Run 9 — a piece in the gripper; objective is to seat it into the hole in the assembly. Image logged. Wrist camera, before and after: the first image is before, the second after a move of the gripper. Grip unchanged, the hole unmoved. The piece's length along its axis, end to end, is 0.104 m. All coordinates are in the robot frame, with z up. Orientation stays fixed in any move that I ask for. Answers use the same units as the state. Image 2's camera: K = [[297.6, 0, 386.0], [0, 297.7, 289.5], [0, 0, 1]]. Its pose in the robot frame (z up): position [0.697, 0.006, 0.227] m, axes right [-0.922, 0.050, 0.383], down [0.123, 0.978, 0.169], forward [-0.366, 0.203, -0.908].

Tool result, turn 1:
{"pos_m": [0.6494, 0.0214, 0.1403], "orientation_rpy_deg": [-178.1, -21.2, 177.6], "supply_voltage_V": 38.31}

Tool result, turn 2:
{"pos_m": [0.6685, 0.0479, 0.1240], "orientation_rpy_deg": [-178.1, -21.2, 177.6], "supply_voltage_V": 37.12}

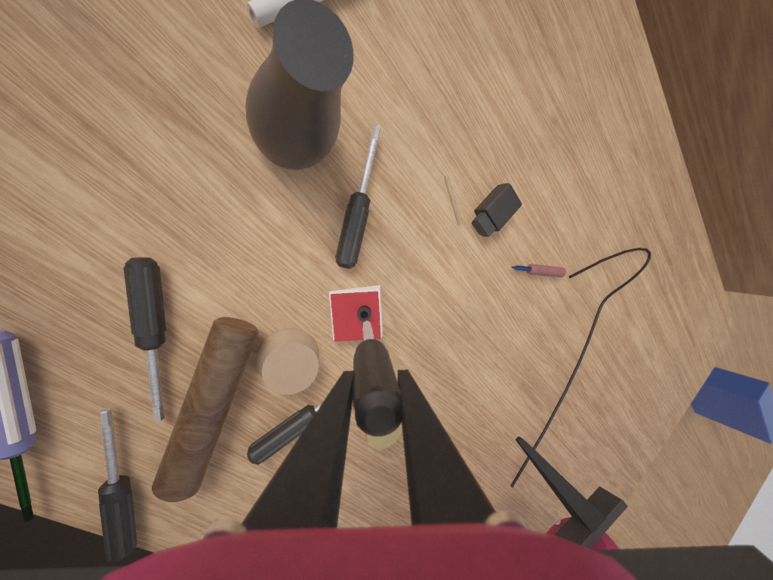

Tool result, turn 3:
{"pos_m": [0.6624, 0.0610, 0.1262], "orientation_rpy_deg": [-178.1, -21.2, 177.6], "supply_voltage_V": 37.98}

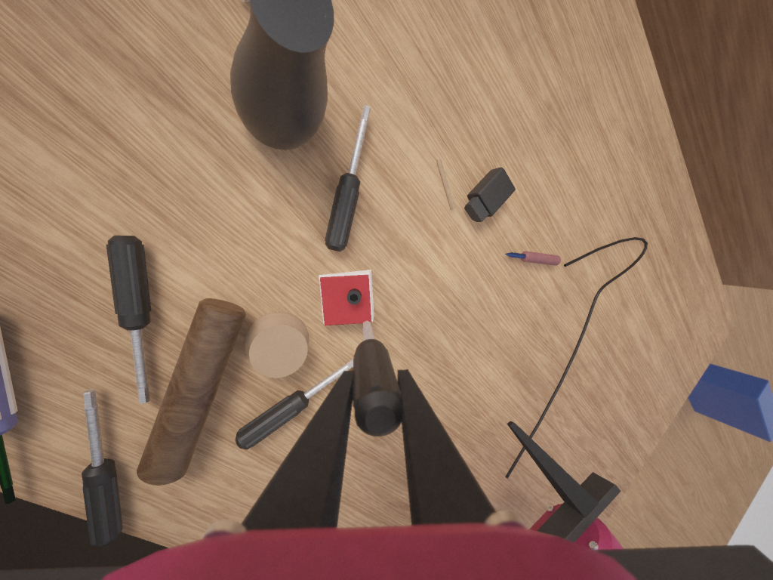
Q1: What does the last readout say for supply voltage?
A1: 37.98 V
